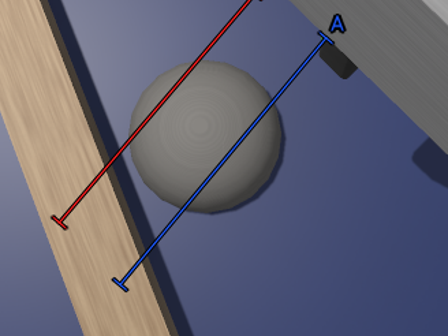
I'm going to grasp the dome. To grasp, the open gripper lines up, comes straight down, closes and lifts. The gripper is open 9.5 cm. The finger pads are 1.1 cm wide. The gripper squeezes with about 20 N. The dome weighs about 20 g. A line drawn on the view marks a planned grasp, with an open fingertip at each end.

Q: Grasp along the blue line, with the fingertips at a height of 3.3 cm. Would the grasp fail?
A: Yes.
